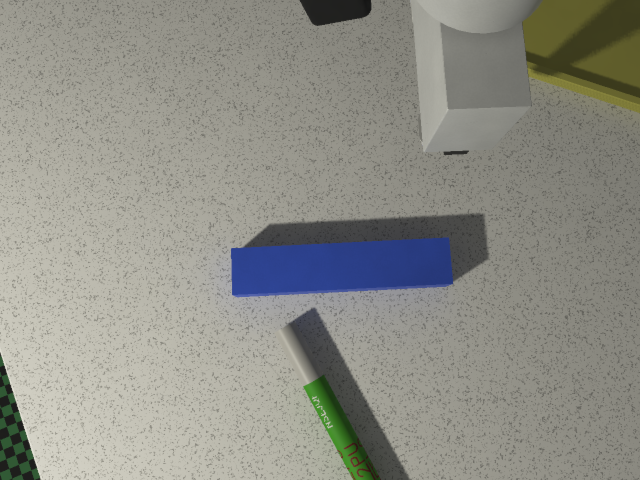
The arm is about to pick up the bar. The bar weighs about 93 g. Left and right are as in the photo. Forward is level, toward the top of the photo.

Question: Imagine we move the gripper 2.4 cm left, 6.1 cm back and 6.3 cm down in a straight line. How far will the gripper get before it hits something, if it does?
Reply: About 7.3 cm
